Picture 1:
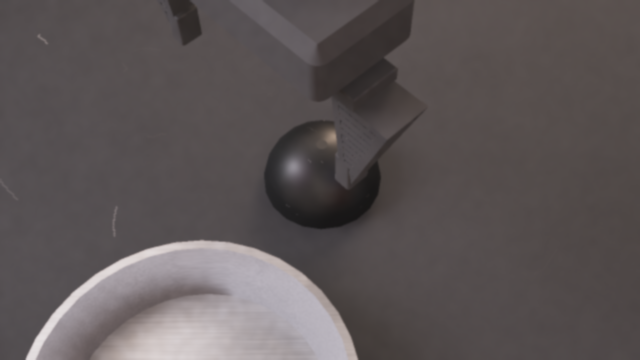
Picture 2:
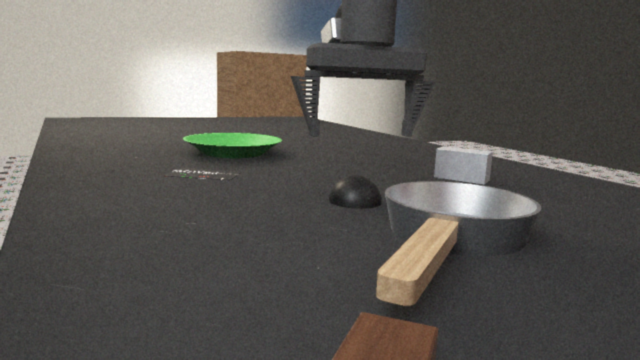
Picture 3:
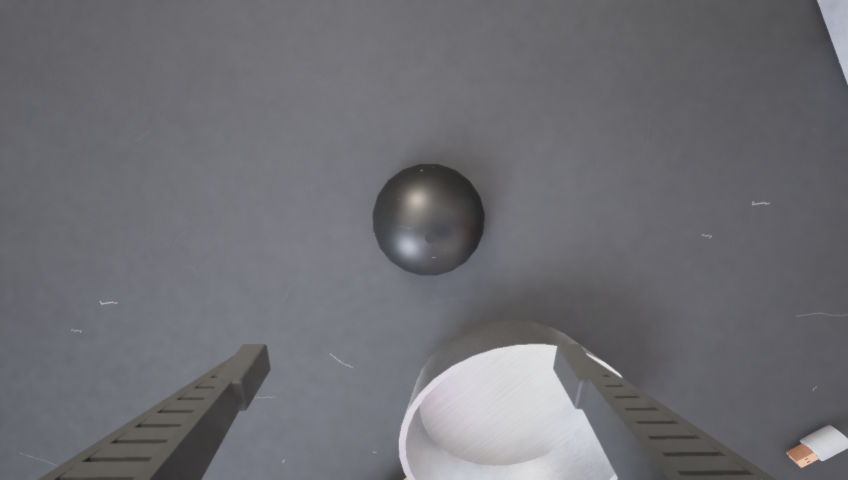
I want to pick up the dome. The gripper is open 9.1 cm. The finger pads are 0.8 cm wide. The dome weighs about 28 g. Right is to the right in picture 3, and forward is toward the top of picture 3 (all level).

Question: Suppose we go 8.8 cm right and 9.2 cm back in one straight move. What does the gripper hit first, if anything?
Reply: Nothing
